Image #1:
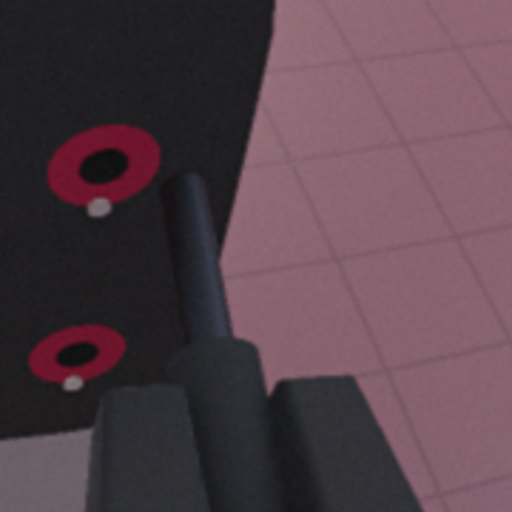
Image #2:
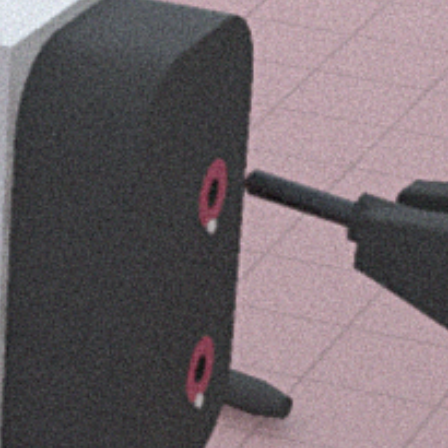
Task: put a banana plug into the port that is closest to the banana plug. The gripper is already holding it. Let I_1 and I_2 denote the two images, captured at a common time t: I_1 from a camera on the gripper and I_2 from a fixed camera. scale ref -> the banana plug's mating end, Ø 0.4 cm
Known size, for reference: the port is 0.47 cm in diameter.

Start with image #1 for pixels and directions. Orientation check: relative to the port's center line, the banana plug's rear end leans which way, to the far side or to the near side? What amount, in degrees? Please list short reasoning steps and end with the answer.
If it were straight, the banana plug would be seen about 50° from end-on
It's seen about 53° from end-on
Its rear end leans 53 - 50 = 3° to the far side, so its tip points to the near side
Answer: far side, 3°

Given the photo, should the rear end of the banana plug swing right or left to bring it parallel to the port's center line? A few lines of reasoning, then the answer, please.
Tip at (180, 182)
30 mm back along its center line: (235, 501)
If it were straight, that would be at (279, 481)
The difference has a component of 47.6 px left
At about 13.92 px/mm, that's 47.6 / 13.92 = 3.4 mm
Its rear end leans asin(3.4 / 30) = 7° that way, so its tip points right
Answer: right
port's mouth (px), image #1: (104, 166)
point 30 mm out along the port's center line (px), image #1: (187, 460)
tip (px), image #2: (249, 180)
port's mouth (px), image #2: (212, 193)
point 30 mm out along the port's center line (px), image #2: (405, 233)
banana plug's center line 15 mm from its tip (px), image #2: (339, 210)
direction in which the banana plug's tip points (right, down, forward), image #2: [-0.84, -0.34, 0.42]
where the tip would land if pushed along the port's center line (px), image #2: (228, 176)
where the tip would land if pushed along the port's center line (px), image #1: (171, 155)

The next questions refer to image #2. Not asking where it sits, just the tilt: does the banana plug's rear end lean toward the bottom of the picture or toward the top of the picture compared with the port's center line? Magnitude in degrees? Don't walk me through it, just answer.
down, 6°

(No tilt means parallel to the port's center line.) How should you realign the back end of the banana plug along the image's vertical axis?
Tilt it up

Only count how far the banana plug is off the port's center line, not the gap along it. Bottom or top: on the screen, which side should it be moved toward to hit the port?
bottom
